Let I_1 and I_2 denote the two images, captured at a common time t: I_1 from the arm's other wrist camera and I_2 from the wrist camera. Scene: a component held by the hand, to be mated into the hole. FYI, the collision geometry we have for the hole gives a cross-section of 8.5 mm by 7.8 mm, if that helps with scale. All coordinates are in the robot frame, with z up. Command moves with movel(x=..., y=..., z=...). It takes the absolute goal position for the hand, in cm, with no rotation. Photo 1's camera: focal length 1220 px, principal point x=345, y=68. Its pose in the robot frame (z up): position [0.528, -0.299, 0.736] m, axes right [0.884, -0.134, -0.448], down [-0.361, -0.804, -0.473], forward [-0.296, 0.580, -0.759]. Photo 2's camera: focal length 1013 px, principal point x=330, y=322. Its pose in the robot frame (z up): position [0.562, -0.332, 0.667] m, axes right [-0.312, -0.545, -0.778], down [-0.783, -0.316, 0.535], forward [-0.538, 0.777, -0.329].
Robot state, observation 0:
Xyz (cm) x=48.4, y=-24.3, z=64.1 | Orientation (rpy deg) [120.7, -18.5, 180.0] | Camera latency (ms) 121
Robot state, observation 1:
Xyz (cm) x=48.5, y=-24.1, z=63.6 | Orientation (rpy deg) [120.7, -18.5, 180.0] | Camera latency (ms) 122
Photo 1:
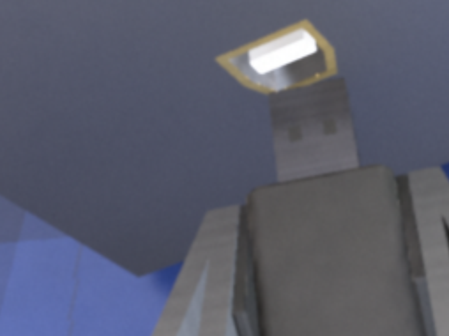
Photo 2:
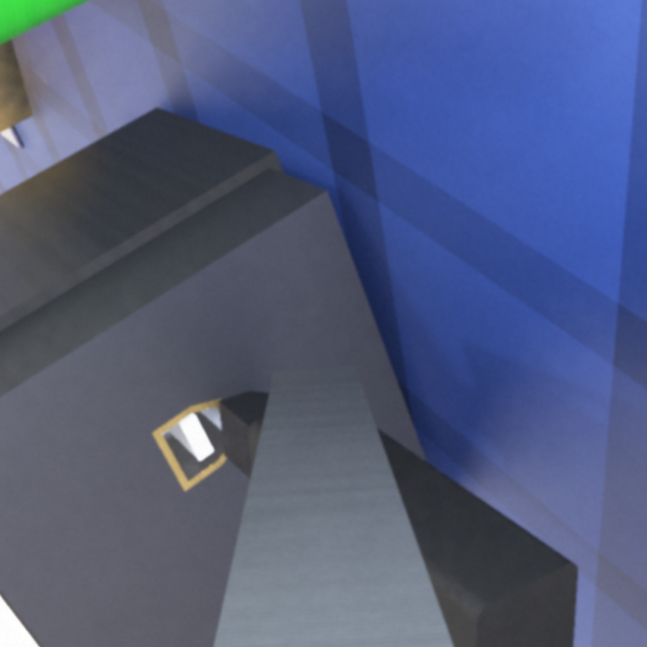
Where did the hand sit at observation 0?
x=48.4, y=-24.3, z=64.1
